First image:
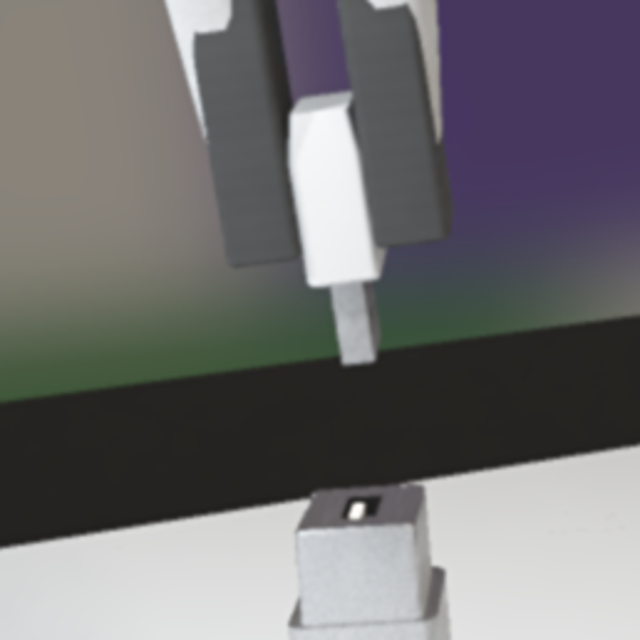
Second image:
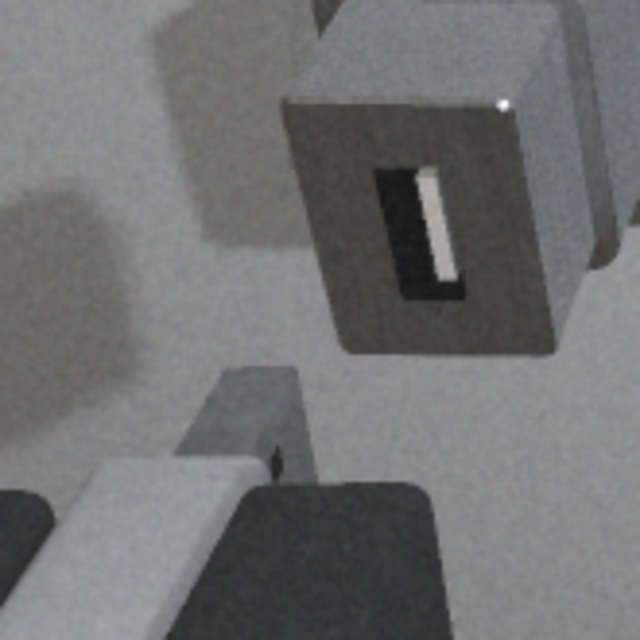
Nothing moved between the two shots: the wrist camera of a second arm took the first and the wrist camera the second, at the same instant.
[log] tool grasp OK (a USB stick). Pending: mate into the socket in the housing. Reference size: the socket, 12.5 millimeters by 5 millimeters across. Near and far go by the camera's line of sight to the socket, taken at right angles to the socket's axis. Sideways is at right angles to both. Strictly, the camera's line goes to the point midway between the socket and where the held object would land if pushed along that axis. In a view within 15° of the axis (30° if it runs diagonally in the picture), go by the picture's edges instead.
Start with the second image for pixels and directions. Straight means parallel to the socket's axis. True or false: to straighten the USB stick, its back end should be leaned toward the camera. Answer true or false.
false

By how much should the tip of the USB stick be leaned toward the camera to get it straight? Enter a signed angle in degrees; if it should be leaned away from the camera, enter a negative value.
8°

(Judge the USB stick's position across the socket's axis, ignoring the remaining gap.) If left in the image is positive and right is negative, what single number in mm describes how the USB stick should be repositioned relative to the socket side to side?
-2.4 mm
